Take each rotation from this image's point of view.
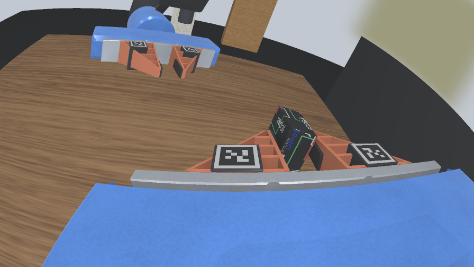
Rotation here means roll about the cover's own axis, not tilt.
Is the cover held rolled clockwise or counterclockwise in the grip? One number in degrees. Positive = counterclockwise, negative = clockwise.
-18
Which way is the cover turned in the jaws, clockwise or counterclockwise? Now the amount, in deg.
clockwise, 18°
